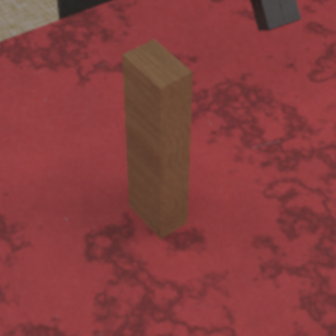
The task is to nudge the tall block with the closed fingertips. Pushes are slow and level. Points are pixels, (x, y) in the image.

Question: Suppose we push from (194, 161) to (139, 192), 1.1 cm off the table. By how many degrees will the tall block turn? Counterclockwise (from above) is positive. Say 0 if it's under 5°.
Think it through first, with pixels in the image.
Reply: In the image, it goes mostly left.
The center of mass is at (157, 145). Projected to the push's height, it's at (157, 202).
The push's line passes above the center of mass.
Pushing left, above the center of mass, turns it counterclockwise.
Answer: 60
